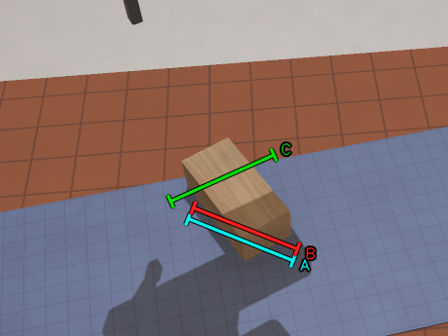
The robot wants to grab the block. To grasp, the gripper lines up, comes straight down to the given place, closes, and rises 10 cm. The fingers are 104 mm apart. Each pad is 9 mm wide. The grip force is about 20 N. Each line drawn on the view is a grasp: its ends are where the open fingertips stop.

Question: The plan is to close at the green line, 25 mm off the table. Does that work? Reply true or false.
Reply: true
